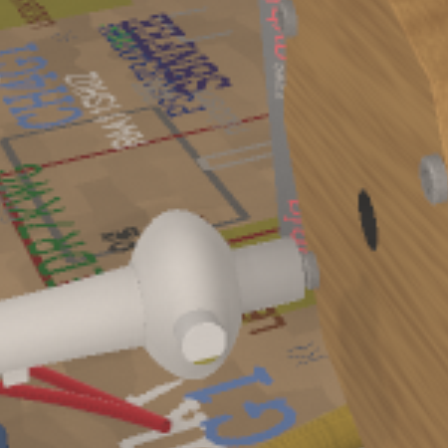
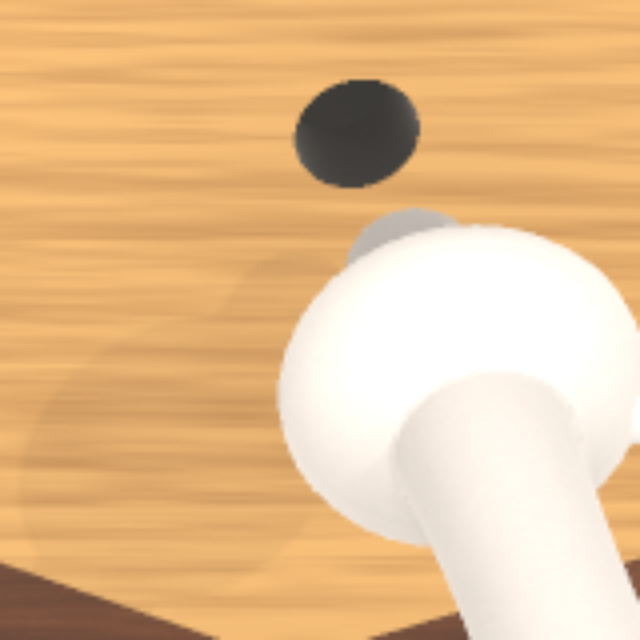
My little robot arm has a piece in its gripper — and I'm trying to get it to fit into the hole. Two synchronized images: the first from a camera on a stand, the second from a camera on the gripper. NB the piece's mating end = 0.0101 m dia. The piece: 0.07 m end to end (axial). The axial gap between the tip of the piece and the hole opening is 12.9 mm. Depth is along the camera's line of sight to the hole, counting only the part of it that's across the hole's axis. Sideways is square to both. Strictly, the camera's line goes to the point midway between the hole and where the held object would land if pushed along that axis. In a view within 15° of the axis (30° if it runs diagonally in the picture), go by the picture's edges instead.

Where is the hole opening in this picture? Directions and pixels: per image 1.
(368, 219)
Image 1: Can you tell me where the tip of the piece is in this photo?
(296, 267)
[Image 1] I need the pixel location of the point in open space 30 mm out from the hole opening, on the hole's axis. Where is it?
(184, 261)
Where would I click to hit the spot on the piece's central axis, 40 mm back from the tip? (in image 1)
(39, 328)
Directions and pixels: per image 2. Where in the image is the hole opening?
(356, 134)
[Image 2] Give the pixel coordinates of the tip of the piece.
(408, 260)
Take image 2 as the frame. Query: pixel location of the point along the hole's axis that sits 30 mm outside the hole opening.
(437, 333)
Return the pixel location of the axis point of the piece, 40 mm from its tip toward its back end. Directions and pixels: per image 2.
(538, 582)
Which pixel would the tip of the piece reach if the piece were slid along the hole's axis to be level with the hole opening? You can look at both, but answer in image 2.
(376, 180)
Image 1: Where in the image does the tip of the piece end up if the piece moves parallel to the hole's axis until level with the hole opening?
(373, 249)
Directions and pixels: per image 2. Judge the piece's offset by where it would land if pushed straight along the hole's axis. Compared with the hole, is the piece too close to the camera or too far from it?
Too far
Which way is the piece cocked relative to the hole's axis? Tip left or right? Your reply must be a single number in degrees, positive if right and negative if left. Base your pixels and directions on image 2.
0
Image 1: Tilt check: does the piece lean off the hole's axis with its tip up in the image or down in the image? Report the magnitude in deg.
0 degrees
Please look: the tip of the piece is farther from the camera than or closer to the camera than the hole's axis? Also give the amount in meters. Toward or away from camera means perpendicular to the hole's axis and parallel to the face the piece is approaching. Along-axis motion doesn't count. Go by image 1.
0.0000 m
